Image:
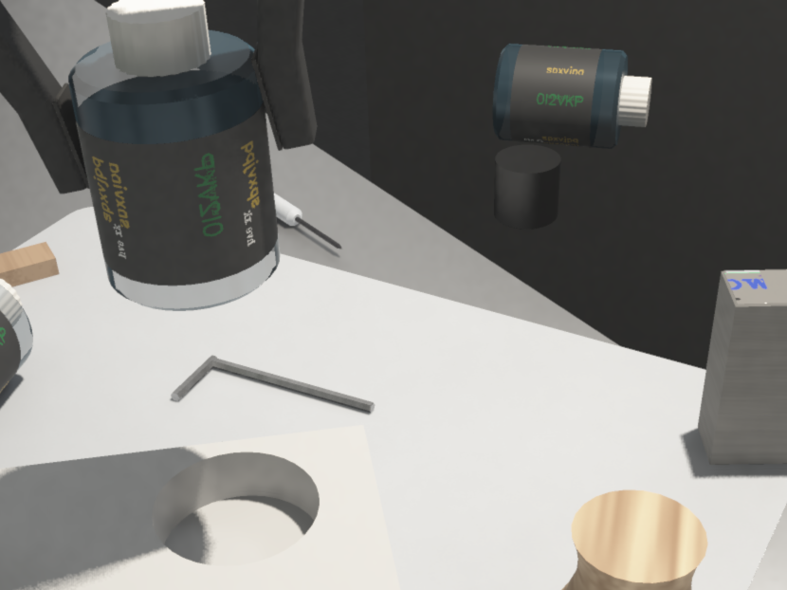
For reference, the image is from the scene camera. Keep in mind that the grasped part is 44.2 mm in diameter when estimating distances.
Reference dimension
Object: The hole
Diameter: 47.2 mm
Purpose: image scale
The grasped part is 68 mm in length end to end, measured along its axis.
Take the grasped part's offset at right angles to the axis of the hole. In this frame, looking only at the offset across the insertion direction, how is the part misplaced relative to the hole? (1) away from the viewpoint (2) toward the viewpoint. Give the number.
1

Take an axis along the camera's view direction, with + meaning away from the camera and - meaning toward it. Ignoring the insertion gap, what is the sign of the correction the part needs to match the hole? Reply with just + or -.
-

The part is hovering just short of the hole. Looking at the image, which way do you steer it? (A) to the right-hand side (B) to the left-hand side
A

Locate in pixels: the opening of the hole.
(235, 505)

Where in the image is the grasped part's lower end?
(195, 269)

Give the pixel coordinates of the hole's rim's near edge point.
(244, 564)

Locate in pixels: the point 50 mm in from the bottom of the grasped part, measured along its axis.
(166, 83)

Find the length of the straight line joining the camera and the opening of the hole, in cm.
33.8 cm

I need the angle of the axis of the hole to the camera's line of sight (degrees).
48 degrees

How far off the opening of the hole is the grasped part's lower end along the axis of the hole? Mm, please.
69.0 mm

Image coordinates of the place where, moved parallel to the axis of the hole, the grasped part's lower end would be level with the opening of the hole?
(225, 472)

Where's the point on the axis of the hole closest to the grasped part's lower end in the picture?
(206, 298)
